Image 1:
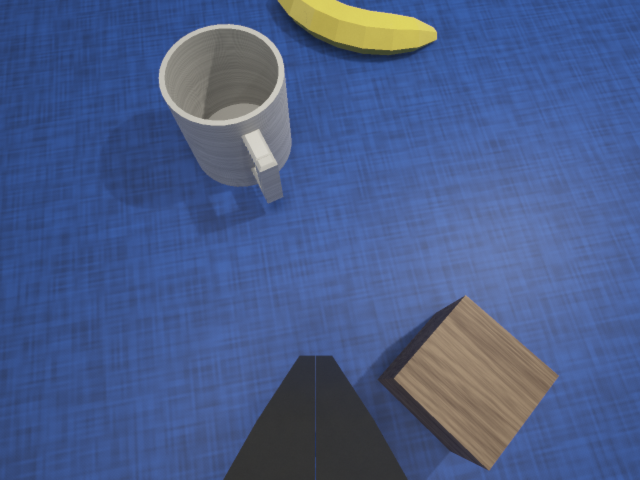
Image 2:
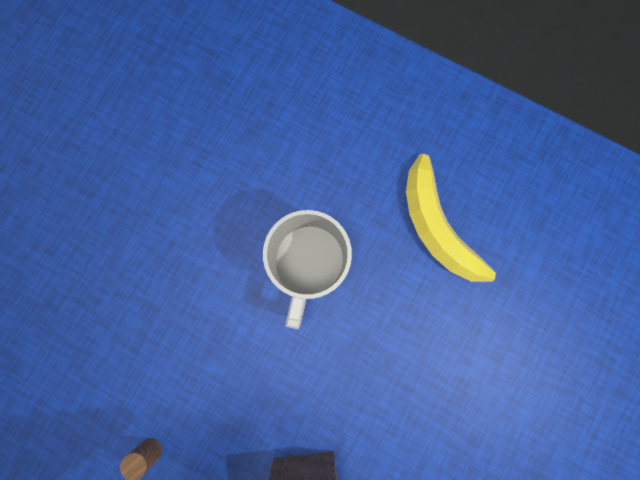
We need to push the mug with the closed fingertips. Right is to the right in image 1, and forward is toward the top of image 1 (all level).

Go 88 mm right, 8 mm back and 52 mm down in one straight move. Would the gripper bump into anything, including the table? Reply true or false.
false
